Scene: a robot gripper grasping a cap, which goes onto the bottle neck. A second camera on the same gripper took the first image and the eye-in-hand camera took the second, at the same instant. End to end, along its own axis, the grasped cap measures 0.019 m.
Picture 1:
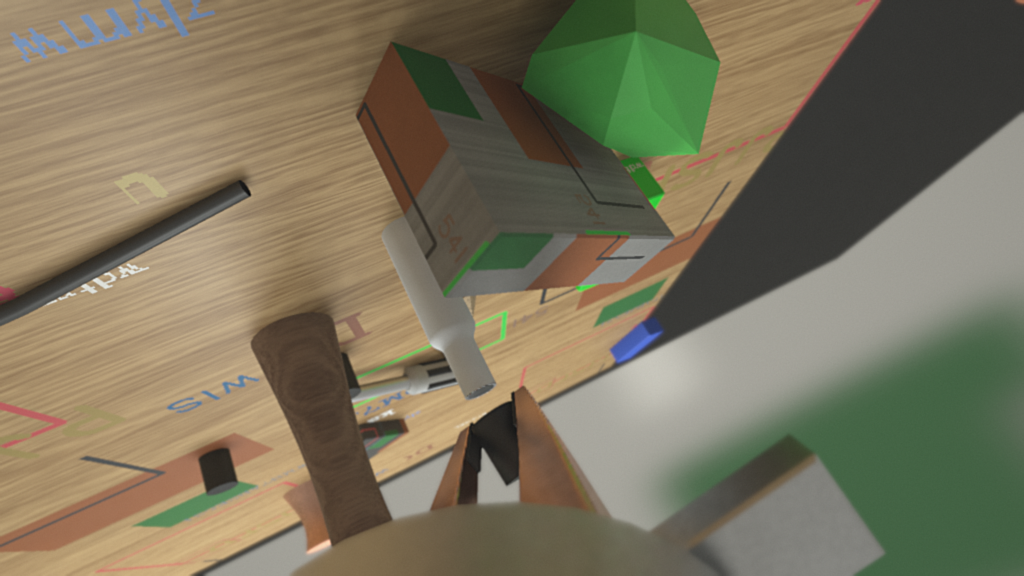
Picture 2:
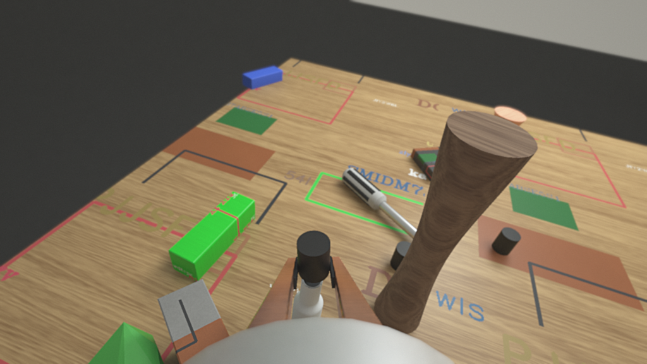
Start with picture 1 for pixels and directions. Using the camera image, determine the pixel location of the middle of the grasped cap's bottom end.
(492, 414)

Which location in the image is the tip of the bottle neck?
(481, 391)

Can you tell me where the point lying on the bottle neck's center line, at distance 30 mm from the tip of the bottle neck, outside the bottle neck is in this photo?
(526, 486)

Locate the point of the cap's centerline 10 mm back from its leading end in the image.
(510, 443)

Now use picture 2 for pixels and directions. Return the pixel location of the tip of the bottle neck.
(312, 279)

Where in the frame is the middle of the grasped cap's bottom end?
(313, 270)

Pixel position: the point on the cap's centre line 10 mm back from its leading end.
(313, 256)

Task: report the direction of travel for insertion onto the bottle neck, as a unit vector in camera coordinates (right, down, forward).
[-0.12, 0.76, 0.64]

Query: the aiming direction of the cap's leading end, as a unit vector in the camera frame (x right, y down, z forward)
[-0.01, 0.78, 0.62]

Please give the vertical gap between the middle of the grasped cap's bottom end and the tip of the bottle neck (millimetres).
7.7

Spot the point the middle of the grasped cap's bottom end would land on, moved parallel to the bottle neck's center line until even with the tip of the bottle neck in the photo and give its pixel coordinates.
(312, 279)

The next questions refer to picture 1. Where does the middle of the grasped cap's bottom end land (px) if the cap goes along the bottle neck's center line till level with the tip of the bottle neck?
(481, 391)

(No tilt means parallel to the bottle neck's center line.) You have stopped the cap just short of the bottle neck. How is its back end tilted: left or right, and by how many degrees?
Right, 7°

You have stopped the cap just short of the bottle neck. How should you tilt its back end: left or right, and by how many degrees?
Left, 7°

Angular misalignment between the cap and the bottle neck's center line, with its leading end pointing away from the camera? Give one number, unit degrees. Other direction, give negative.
0

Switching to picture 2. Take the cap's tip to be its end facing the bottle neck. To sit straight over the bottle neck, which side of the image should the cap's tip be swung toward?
Left

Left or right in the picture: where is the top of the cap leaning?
Left

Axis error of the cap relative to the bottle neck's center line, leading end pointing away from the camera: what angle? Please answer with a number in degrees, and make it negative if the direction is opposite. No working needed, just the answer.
-1
